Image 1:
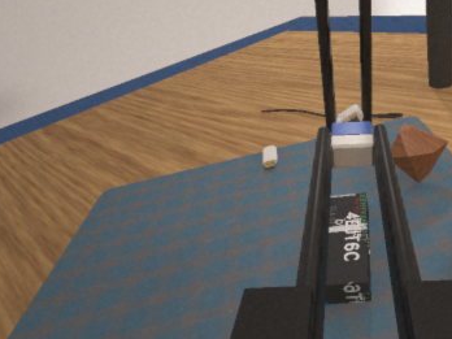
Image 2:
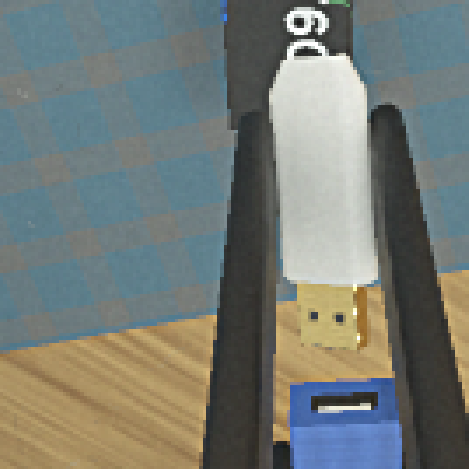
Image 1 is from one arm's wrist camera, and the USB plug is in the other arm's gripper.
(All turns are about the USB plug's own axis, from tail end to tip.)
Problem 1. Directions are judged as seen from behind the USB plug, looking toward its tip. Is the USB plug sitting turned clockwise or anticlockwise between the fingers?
Clockwise

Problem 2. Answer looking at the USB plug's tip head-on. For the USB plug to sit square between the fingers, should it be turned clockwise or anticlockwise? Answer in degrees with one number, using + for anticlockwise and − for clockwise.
-31.0
